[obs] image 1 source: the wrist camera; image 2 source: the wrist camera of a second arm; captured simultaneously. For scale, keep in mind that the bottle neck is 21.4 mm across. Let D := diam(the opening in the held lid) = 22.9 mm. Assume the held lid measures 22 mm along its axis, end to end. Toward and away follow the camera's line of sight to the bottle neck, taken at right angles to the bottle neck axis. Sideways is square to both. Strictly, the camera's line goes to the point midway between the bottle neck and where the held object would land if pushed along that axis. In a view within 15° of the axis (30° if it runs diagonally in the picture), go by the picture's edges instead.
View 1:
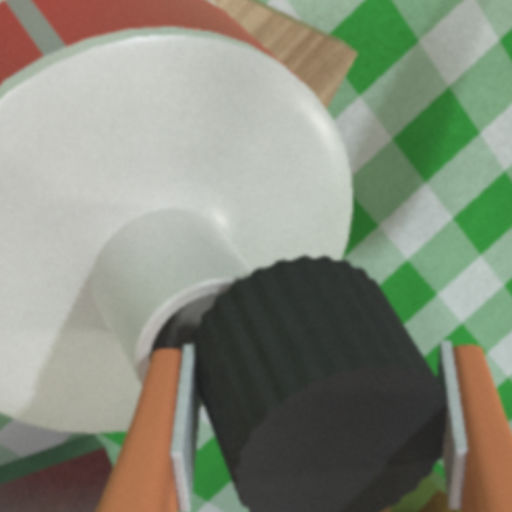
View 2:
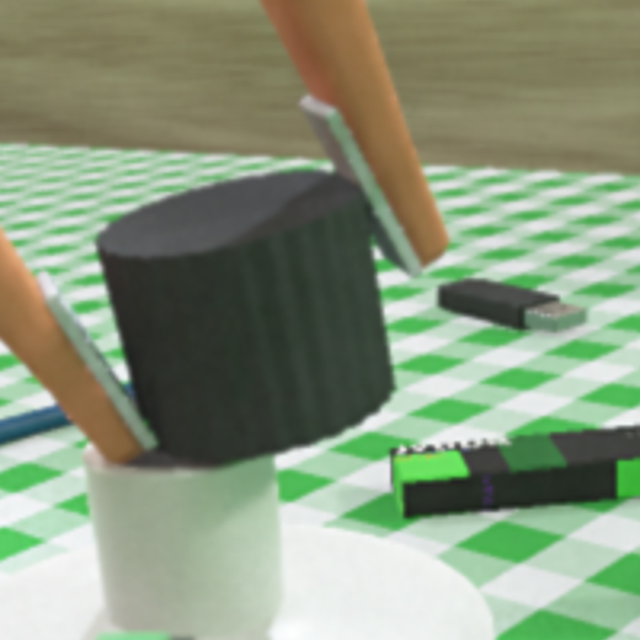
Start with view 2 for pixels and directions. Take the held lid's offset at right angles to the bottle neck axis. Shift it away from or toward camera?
Toward

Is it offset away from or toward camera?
Away

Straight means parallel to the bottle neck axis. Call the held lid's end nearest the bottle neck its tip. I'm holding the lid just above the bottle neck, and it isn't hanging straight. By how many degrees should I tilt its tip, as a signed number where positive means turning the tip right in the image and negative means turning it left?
-7°

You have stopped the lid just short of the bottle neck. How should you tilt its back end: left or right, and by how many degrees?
Right, 7°

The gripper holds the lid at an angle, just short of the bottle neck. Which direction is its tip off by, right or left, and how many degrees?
Right, 7 degrees

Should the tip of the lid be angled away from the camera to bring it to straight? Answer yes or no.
no

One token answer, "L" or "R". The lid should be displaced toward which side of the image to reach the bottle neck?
L

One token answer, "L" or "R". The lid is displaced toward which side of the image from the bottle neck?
R
